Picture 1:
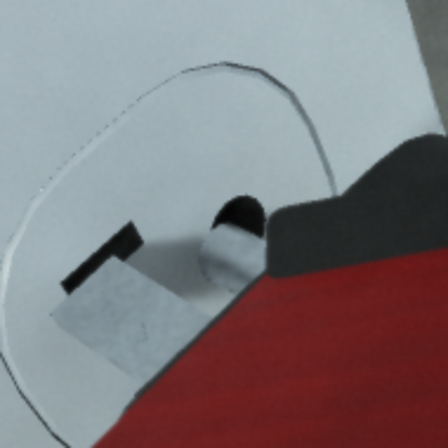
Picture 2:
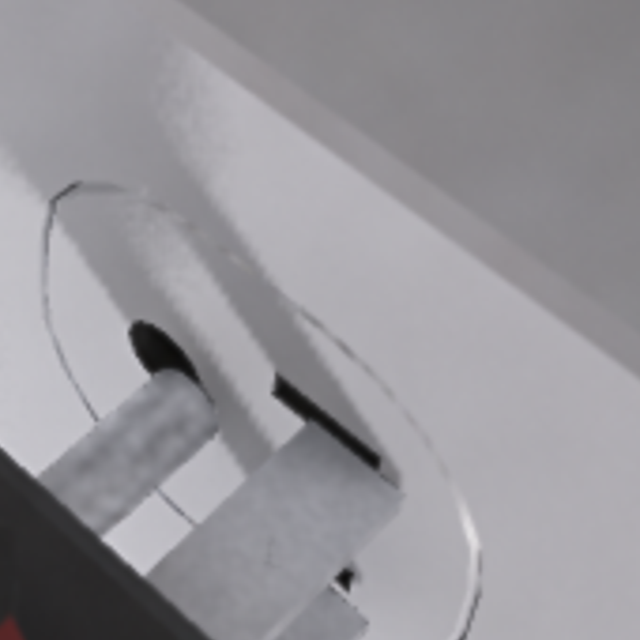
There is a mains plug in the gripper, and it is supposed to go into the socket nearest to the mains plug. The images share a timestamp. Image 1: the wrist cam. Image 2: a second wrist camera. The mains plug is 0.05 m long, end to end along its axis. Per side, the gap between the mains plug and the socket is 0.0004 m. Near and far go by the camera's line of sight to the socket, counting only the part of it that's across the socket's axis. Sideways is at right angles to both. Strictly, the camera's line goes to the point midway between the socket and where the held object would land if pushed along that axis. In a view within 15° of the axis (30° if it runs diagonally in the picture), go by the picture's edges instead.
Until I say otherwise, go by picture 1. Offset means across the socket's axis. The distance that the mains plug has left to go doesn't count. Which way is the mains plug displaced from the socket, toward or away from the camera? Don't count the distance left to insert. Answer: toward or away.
toward
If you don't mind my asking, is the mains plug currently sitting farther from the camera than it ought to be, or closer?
closer
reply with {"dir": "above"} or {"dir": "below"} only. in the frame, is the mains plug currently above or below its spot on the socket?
{"dir": "below"}
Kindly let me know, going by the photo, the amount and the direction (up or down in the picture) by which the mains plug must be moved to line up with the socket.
Up, 2.3 mm
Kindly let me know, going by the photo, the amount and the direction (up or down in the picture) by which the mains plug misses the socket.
Down, 2.3 mm
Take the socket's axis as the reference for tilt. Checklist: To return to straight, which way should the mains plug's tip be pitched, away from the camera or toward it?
The tip should be pitched 4° away from the camera.
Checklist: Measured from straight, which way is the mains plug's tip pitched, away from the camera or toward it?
The tip is pitched 4° toward the camera.
